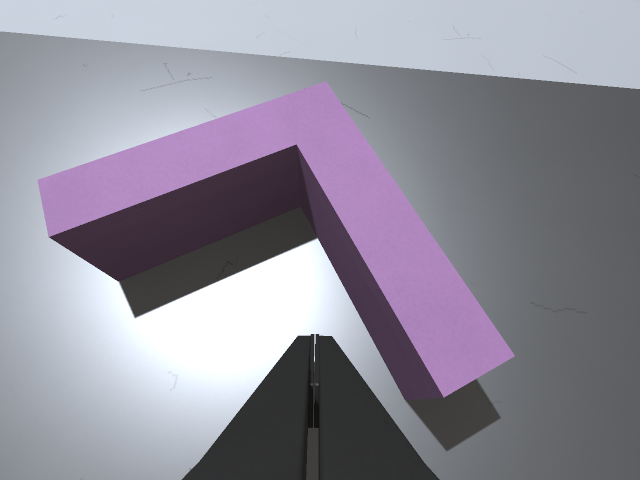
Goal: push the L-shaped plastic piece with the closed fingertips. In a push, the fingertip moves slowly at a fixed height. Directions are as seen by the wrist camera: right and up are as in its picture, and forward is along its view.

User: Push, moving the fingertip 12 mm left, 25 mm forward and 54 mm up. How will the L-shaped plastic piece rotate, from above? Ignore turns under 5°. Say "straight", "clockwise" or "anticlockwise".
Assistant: straight

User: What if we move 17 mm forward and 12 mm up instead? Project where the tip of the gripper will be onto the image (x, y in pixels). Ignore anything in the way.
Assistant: [315, 293]

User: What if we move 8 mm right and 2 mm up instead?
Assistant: [344, 344]
